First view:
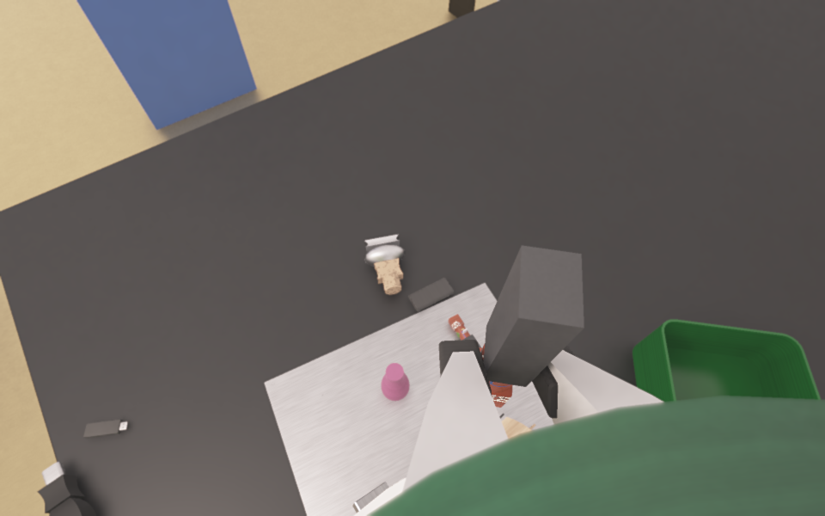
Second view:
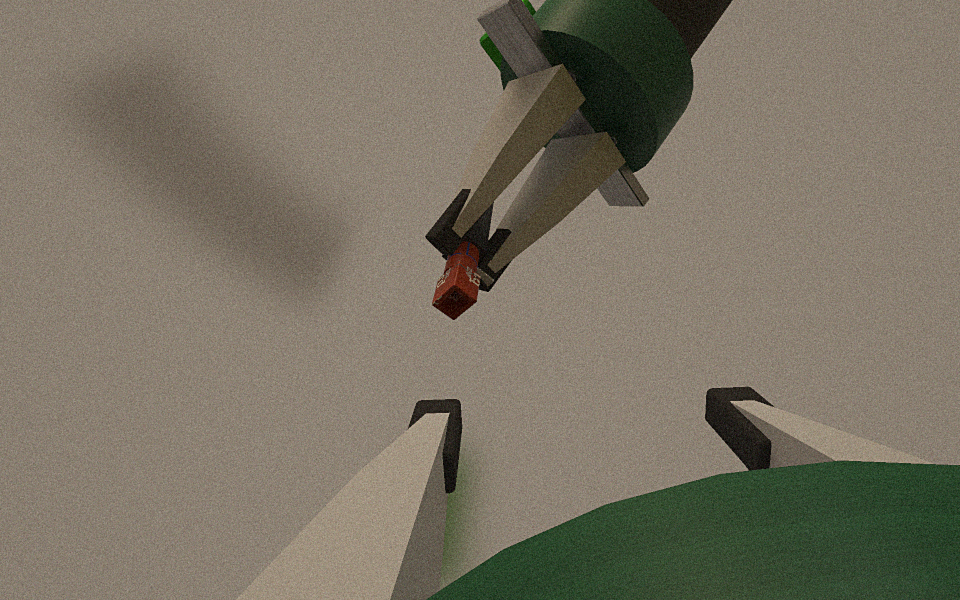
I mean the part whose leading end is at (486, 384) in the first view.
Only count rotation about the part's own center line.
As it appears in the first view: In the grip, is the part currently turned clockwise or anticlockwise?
Clockwise

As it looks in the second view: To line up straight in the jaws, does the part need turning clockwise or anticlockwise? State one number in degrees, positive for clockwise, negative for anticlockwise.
10.6

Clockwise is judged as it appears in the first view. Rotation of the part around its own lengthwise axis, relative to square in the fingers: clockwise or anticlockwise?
Clockwise
